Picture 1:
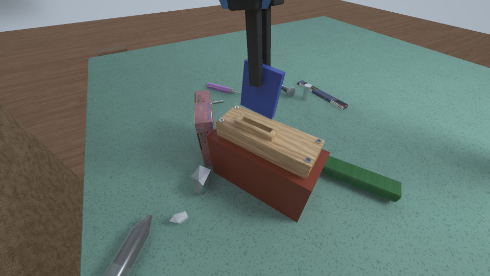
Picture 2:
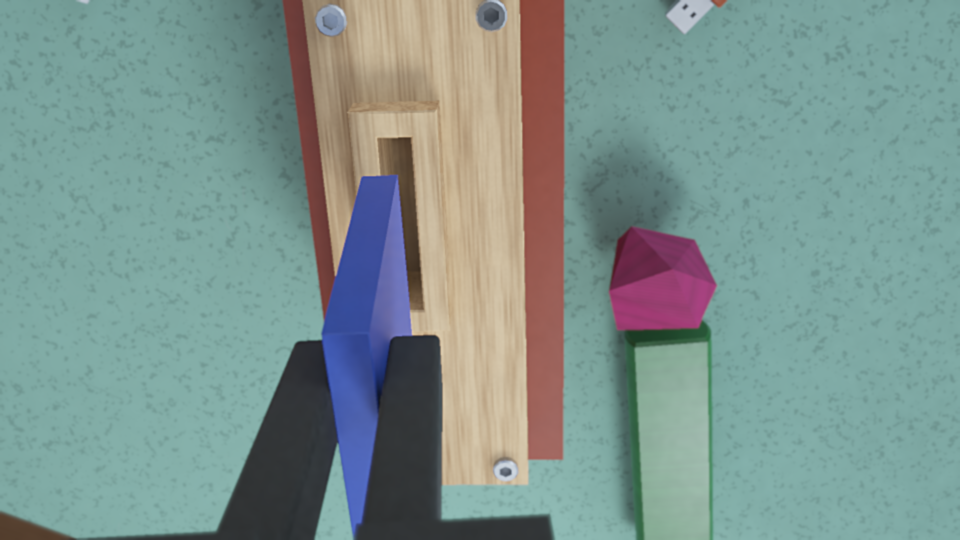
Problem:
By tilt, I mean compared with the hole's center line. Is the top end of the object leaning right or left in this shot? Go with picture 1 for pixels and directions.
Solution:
Right.
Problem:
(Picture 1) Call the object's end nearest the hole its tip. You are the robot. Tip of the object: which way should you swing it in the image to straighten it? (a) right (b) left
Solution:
a
